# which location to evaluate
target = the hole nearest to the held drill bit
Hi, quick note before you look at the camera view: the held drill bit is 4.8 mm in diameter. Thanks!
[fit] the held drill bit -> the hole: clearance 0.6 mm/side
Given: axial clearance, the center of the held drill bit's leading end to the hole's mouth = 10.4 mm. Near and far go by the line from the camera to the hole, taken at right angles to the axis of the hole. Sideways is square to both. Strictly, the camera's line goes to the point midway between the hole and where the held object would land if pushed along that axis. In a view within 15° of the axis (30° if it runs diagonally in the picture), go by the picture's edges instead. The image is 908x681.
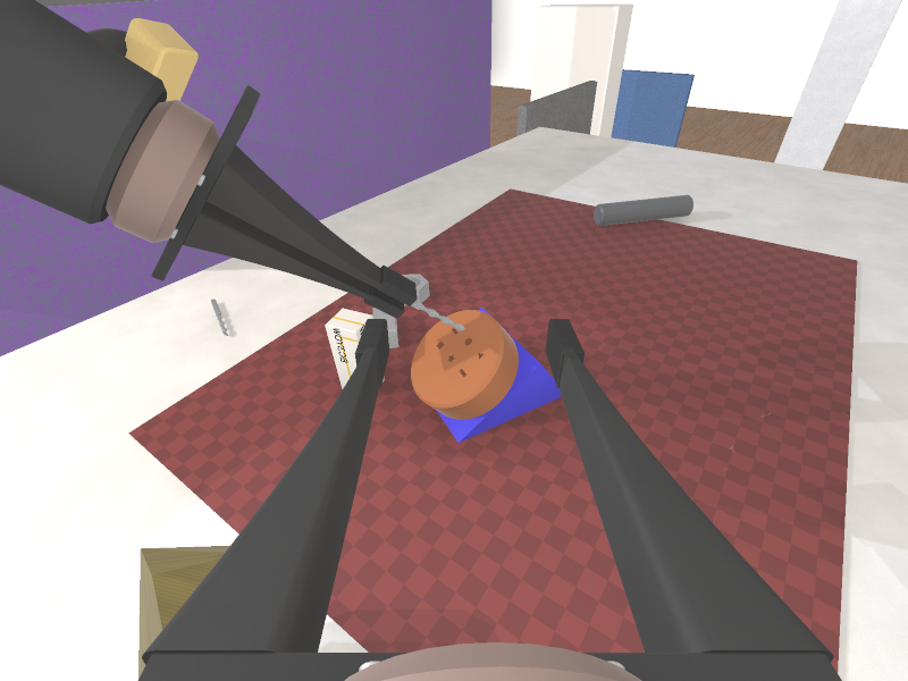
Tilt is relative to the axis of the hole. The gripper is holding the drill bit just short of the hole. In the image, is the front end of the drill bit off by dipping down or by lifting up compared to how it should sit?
up
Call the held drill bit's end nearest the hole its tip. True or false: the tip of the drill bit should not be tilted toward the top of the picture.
True
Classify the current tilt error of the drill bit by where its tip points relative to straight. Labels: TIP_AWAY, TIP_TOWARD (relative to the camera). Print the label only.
TIP_TOWARD
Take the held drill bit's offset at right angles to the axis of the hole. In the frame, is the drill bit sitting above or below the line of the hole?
Above
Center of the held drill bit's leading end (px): (462,329)
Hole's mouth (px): (468,341)
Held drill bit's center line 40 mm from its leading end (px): (417,305)
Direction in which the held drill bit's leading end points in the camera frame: [0.74, 0.38, 0.55]
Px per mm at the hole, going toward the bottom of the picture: 1.4
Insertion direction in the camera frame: [0.53, 0.47, 0.71]
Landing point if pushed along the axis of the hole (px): (470,336)
